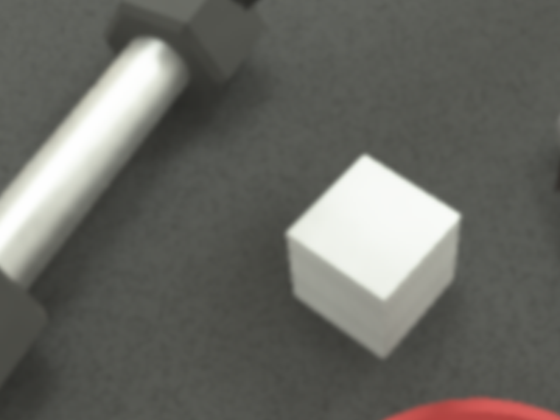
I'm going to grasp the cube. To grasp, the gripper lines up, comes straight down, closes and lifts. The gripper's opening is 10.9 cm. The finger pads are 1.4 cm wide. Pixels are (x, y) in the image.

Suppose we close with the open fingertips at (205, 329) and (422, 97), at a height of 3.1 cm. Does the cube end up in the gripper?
Yes.
